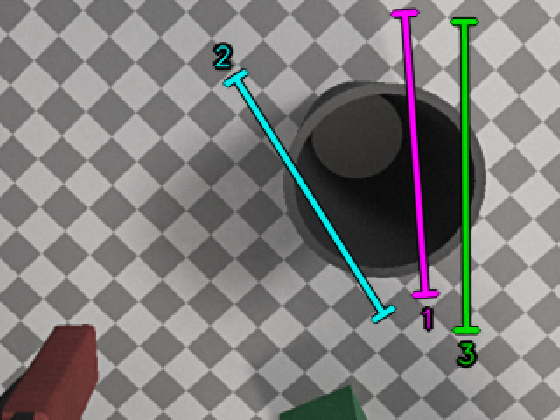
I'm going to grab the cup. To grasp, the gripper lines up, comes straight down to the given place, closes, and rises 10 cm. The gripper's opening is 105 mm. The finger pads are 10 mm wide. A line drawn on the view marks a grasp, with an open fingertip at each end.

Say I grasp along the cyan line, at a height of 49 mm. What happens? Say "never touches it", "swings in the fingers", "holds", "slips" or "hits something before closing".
slips
